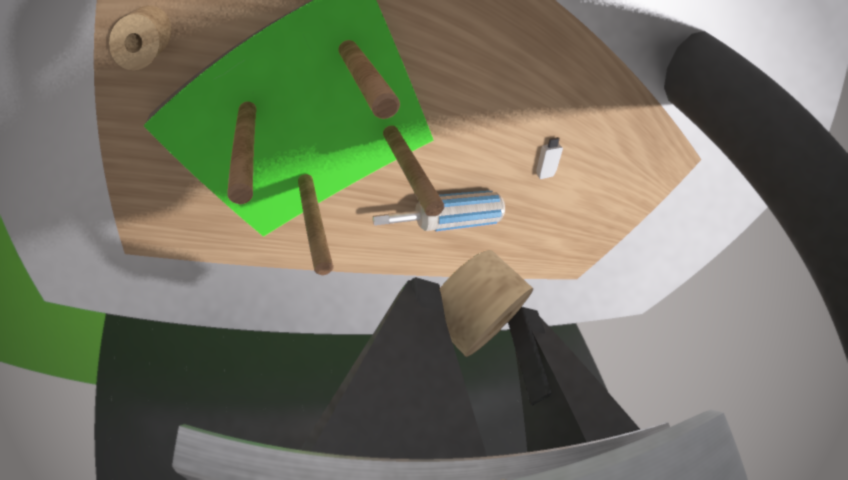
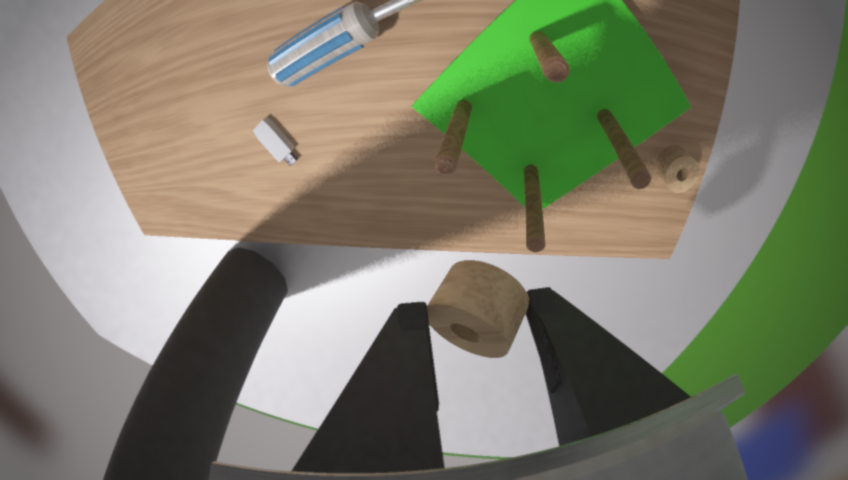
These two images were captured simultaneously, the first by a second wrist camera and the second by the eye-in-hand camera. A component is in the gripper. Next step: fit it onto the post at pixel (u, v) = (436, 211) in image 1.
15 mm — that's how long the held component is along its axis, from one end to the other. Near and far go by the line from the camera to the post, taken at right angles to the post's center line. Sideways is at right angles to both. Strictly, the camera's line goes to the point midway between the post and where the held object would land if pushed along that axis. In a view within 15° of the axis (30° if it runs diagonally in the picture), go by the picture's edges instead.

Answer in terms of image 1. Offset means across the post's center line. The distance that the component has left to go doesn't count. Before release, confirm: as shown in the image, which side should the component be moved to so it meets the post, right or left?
Right
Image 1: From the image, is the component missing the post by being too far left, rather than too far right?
Yes
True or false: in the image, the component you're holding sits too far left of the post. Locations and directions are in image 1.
True
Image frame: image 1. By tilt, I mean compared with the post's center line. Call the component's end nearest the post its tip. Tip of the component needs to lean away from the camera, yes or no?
Yes
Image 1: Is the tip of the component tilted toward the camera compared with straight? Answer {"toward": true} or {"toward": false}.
{"toward": true}
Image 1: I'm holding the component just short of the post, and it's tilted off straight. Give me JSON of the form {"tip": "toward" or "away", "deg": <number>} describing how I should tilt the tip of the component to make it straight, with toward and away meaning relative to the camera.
{"tip": "away", "deg": 10}
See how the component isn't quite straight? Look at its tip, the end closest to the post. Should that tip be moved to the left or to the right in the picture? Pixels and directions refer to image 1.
Right
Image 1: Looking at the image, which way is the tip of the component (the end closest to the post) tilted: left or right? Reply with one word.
left
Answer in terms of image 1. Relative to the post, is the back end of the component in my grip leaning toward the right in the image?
Yes
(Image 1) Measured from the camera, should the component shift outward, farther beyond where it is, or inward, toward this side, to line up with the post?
Outward
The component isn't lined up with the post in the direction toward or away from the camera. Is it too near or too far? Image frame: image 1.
Too near
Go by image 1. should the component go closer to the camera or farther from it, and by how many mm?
farther from the camera, 22.3 mm
